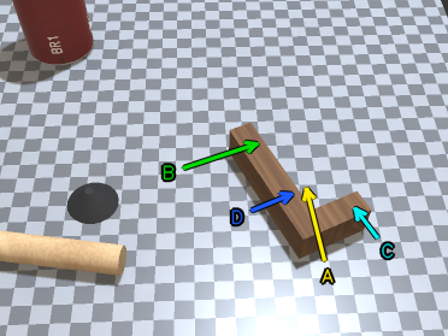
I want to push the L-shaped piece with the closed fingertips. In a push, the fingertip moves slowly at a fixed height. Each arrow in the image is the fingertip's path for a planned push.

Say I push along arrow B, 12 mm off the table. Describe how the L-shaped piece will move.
It slides, and turns clockwise by about 15° (seen from above).
